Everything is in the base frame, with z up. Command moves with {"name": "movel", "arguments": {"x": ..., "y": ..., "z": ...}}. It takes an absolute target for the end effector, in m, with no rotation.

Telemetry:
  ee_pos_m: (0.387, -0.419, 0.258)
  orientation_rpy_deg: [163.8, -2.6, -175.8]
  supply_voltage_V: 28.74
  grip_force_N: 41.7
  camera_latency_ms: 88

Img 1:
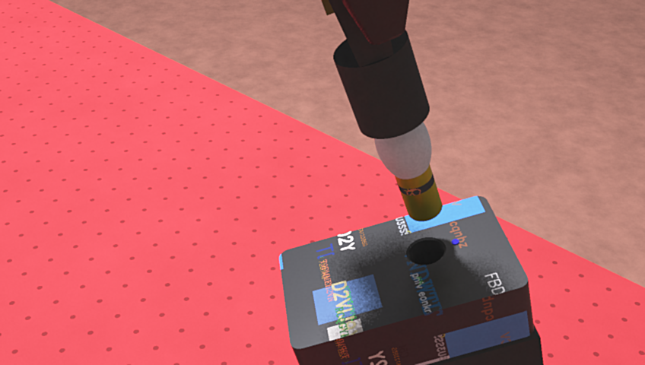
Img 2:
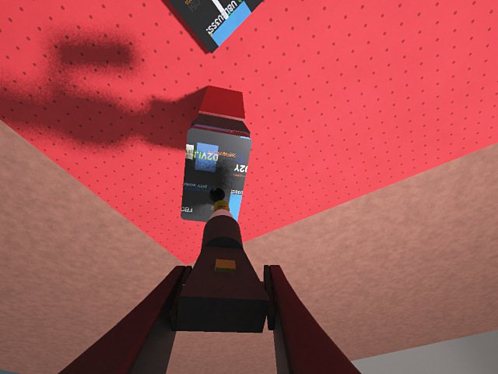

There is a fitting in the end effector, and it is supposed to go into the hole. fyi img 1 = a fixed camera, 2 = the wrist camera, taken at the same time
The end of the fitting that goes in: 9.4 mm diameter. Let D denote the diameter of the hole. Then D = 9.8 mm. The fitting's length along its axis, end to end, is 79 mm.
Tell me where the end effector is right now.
(0.387, -0.419, 0.258)
